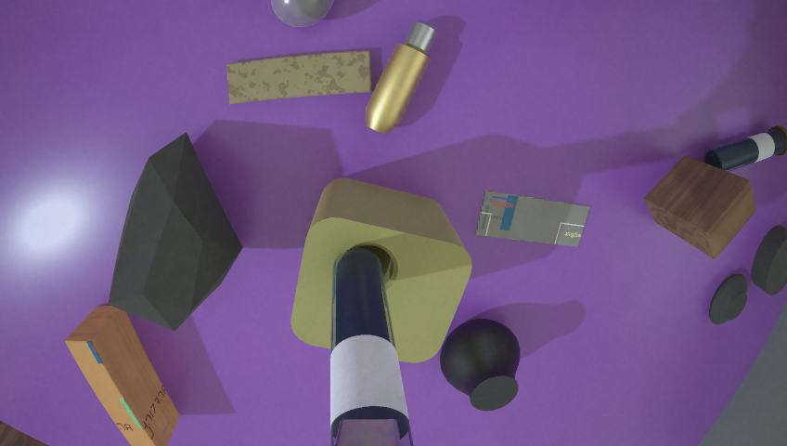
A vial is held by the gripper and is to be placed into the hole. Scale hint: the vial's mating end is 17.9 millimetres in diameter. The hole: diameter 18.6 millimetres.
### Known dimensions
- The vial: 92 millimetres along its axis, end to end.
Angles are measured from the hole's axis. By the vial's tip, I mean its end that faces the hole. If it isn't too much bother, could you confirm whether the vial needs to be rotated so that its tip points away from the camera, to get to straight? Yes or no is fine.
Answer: Yes
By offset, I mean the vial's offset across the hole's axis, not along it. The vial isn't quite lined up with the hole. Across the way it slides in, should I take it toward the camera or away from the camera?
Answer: away
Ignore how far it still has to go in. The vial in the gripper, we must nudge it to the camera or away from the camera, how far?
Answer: Away from the camera, 1.3 mm.
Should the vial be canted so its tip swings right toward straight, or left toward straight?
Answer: Right
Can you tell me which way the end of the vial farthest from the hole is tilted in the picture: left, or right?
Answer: Right
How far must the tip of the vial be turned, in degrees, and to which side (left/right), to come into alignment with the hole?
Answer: 3 degrees, right
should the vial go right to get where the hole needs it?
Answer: yes
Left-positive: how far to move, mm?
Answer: -4.1 mm
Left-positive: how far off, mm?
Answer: 4.1 mm
